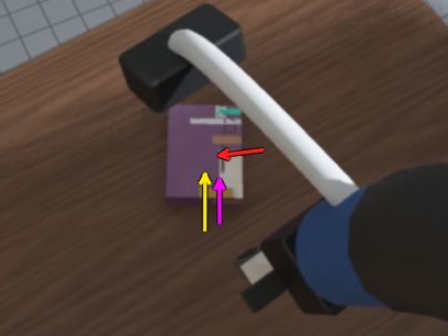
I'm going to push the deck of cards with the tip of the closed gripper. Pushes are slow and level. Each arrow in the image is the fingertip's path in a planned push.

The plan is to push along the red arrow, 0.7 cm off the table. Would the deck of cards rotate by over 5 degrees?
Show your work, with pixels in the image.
The push goes from (262, 150) to (219, 155).
In the image, it goes mostly left.
The center of mass is at (204, 154).
The push's line passes through the center of mass.
Pushing left, through the center of mass, slides it with almost no turn.
Answer: No.
